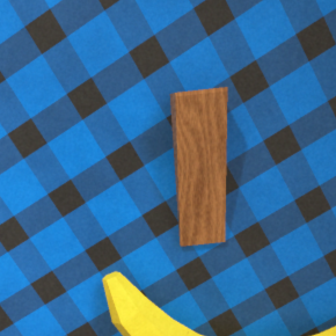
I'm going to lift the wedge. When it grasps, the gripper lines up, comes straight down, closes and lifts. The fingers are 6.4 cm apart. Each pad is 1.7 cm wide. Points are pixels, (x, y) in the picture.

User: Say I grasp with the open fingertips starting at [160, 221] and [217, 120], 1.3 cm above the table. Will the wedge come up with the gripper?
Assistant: No
